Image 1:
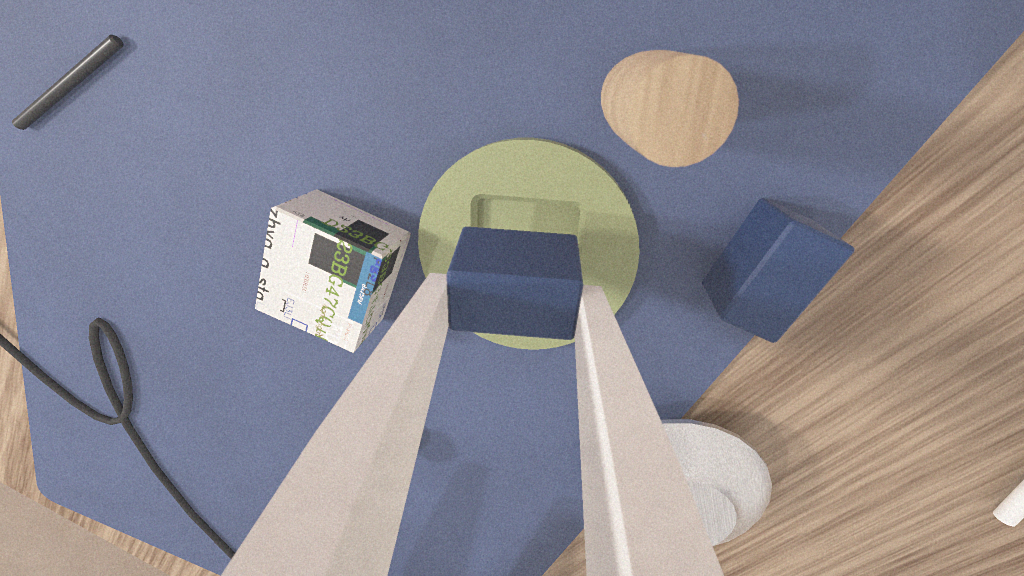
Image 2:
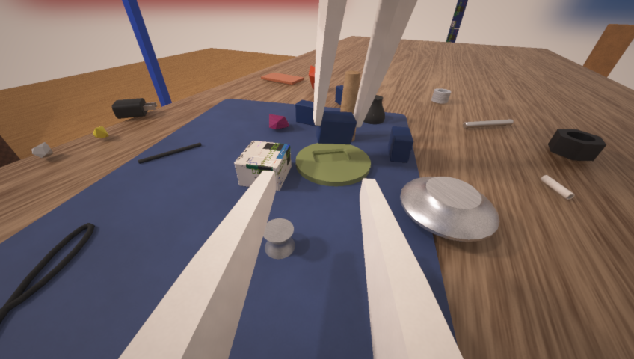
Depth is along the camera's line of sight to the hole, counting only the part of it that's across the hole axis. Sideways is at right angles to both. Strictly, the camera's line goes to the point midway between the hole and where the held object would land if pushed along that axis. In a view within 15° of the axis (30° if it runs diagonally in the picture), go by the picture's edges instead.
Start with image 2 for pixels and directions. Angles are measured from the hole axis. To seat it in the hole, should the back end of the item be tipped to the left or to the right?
left
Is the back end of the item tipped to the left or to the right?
right
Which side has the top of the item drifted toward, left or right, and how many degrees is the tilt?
Right, 8°
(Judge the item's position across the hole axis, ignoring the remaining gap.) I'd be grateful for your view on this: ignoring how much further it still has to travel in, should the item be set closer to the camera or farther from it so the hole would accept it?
farther
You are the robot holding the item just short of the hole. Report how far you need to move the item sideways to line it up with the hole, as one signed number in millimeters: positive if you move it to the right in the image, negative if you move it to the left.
-1 mm
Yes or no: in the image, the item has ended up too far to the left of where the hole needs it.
No
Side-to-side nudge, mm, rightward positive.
-1 mm
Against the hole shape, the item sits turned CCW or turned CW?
CW
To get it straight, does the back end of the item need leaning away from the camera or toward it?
Away from the camera
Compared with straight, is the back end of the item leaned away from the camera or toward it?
Toward the camera
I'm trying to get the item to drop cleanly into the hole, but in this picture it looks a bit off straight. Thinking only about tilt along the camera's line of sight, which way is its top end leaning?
Toward the camera
